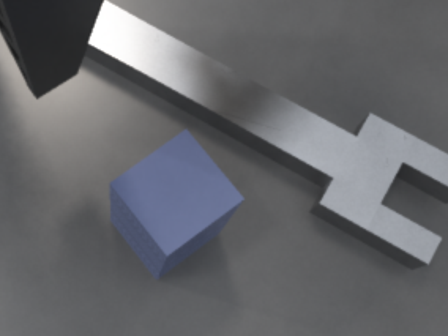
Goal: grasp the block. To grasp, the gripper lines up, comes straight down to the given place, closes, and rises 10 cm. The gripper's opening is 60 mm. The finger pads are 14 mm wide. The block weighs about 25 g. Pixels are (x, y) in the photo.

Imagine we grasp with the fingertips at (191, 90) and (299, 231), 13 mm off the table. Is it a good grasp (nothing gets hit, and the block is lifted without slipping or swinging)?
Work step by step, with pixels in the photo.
Way in: clear.
Between the pads: nothing. They close 11 mm to the side of it.
Answer: No.
